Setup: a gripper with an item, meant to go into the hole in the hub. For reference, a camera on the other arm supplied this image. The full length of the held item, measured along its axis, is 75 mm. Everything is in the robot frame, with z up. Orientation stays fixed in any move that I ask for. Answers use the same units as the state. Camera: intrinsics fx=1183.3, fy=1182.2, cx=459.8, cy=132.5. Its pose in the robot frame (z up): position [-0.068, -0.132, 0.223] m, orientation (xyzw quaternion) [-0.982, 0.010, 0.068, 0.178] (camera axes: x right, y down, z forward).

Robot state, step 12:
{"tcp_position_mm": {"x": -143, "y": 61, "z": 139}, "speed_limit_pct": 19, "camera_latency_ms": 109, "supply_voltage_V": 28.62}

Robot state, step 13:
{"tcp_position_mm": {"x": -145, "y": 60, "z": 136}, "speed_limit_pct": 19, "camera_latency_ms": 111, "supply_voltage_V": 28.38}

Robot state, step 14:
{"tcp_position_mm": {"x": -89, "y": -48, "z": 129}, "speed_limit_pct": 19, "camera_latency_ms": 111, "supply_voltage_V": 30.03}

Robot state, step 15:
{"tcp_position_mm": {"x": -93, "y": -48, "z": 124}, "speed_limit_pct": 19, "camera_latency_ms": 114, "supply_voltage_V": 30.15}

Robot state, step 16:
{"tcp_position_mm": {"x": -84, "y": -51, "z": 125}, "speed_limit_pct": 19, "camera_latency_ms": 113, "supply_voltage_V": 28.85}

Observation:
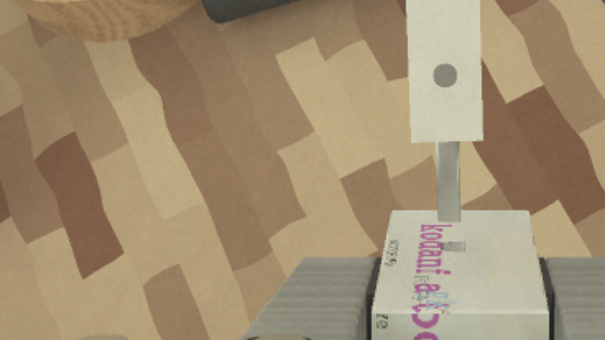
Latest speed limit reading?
19%
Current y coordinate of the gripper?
-51 mm
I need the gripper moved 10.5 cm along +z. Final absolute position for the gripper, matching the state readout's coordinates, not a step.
{"x": -84, "y": -51, "z": 230}
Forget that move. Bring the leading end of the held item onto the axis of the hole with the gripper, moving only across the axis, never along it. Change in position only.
{"x": -1, "y": 6, "z": -9}
